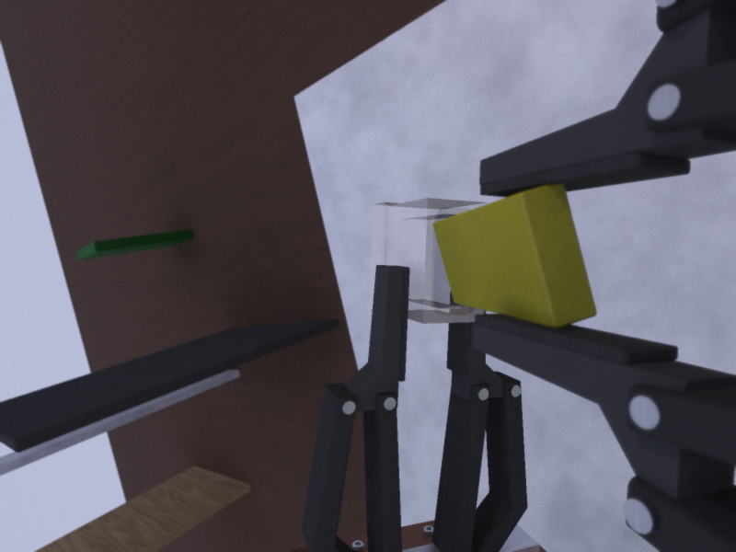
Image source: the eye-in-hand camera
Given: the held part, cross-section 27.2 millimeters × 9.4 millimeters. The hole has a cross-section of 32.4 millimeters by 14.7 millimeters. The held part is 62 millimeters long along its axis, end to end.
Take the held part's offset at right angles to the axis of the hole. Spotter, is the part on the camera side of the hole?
Yes
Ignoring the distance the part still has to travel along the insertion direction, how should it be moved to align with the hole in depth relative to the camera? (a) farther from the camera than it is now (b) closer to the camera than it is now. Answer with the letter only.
a
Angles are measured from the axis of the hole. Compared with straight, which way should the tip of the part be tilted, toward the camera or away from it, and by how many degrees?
Toward the camera, 14°
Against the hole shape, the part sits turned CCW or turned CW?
CCW
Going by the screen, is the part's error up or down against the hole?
The error is up on the screen.
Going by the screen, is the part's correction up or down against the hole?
The correction is down on the screen.
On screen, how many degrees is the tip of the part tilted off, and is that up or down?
2°, down
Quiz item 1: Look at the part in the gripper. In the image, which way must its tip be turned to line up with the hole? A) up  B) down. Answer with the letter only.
A
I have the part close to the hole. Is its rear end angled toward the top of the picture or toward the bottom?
Top
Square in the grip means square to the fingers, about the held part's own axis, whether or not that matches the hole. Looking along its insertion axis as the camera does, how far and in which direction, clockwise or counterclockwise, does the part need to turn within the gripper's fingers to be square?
It needs to turn 17° clockwise in the fingers.
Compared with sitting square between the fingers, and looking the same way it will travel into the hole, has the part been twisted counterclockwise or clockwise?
counterclockwise
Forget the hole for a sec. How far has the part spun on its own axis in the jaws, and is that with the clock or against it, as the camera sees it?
17 degrees against the clock
